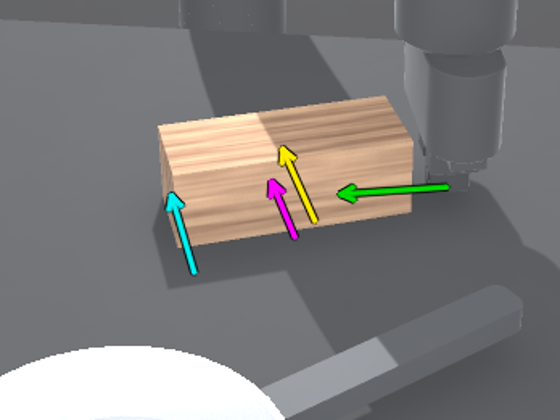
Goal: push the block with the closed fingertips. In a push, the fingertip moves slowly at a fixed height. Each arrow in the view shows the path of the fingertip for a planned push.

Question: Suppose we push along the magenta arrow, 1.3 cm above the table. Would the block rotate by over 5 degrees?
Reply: Yes
